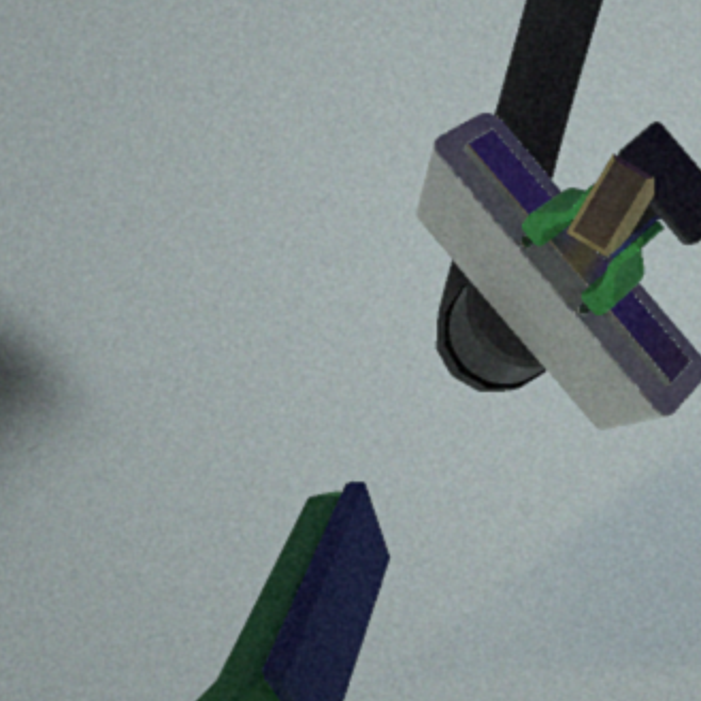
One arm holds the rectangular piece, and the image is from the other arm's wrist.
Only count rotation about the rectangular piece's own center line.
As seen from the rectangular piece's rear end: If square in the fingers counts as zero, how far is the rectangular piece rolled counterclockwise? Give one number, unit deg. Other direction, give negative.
-18

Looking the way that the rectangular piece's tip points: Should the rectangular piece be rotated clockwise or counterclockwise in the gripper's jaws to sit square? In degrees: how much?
18° counterclockwise
